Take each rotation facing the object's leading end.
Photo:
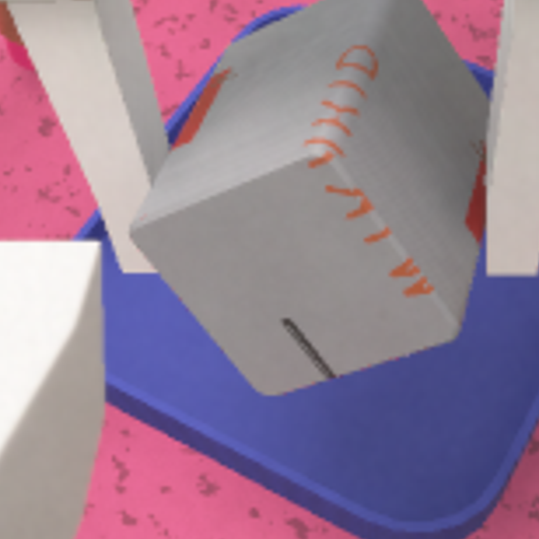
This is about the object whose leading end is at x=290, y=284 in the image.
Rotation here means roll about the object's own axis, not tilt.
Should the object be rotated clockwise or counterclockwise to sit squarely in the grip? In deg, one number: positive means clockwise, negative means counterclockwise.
+31
